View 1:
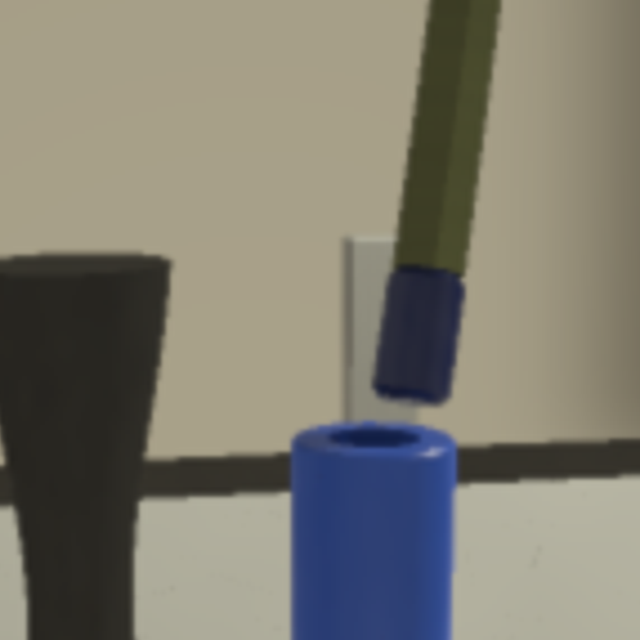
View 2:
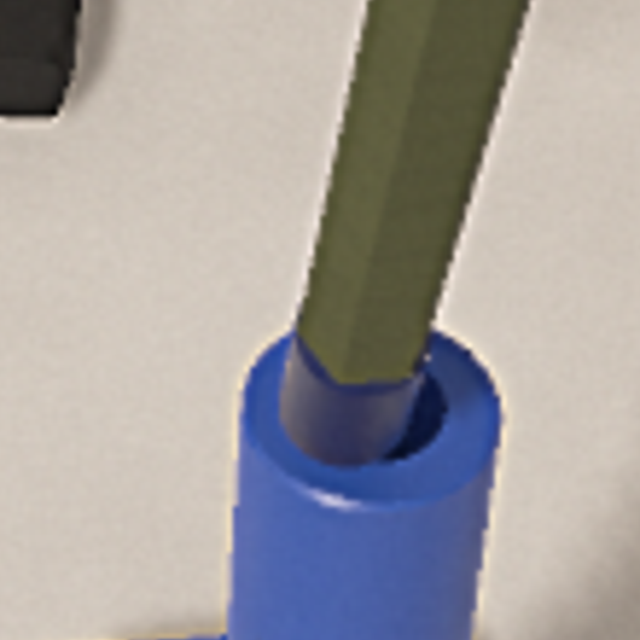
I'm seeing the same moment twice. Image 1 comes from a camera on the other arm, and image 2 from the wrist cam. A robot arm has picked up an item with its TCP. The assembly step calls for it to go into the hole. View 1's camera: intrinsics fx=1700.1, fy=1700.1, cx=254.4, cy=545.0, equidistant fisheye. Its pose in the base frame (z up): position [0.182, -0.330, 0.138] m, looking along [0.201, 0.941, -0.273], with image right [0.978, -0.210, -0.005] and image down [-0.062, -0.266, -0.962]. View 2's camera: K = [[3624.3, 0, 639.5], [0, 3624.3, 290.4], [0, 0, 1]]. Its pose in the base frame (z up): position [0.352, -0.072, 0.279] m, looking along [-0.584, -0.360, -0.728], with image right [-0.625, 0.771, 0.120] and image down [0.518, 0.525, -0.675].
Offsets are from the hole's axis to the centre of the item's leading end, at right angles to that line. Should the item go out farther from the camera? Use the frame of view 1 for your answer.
No
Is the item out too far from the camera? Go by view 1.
Yes
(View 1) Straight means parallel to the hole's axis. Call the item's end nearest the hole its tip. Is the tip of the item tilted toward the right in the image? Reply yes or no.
no
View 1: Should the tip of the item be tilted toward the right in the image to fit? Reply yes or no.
yes
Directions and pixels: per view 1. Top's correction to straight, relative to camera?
17° toward the camera.
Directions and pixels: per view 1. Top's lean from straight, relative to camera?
17° away from the camera.
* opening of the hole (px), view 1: (374, 437)
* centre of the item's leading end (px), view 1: (409, 402)
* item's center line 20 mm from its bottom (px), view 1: (435, 215)
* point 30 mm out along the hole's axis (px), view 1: (376, 144)
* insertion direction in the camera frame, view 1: [0.01, 0.96, 0.27]
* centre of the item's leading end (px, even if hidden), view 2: (343, 412)
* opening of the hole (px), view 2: (372, 405)
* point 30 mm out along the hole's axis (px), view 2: (406, 72)
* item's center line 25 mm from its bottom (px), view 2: (385, 248)
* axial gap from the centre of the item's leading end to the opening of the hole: 3.3 mm
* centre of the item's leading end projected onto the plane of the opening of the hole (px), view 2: (340, 446)
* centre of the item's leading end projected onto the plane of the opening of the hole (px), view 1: (408, 434)
